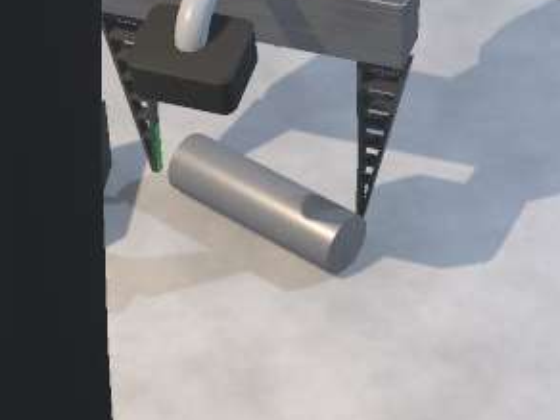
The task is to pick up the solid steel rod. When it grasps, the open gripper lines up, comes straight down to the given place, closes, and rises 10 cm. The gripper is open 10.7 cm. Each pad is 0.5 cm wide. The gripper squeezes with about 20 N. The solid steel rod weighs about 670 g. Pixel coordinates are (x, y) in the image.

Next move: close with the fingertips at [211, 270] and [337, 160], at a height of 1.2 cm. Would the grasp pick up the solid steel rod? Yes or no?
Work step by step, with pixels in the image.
Way in: clear.
The fingers overlap it by 2.1 cm from their tips.
Width at the pads: 3.1 cm
Once gripped, the pads press on it head-on.
Weight: about 670 g
Center of mass: [265, 201], 0.7 cm horizontally from the middle of where it's gripped
The pads can hold that.
Answer: Yes
